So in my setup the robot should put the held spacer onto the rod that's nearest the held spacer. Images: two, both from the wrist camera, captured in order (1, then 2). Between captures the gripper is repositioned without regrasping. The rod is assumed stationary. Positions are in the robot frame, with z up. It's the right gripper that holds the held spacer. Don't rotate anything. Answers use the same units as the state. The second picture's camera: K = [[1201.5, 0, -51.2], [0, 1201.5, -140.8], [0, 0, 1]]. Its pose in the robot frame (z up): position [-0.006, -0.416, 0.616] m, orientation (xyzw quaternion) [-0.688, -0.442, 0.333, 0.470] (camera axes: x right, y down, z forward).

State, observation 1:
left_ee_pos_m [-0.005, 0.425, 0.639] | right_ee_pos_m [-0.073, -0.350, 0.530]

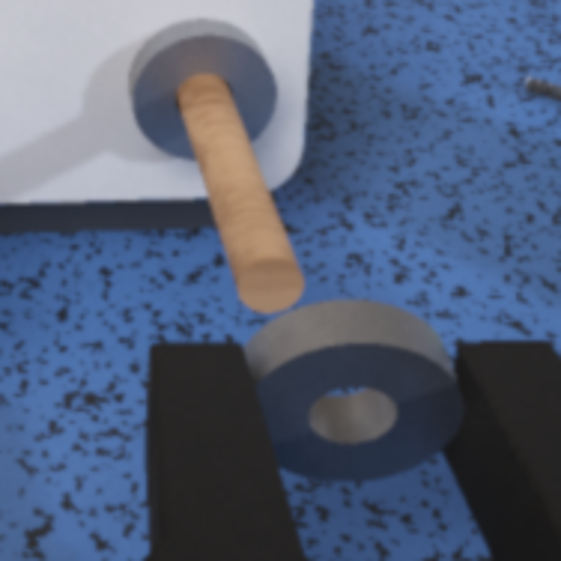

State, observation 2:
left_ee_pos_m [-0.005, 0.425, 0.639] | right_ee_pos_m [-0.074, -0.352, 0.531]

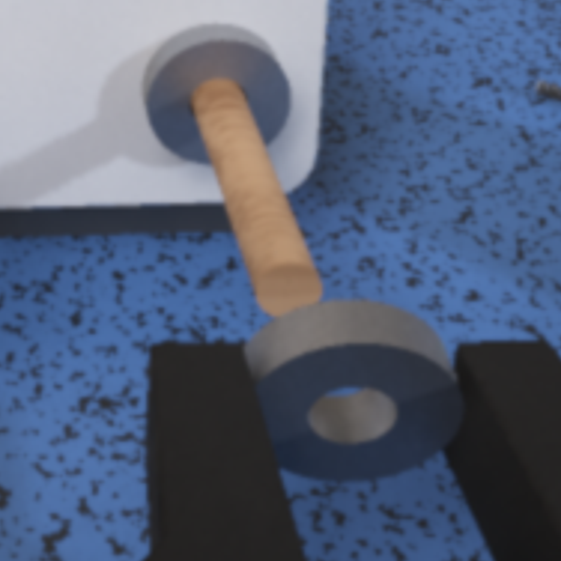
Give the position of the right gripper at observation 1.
[-0.073, -0.350, 0.530]
